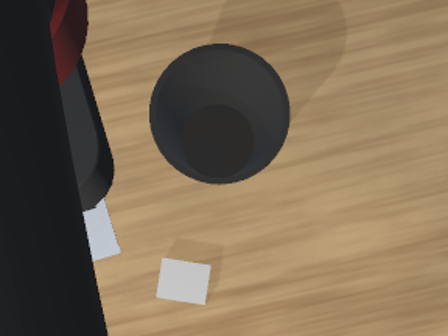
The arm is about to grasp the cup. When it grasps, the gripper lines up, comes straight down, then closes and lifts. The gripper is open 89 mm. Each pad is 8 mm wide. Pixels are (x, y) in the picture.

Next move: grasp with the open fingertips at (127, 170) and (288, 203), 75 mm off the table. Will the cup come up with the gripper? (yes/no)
no
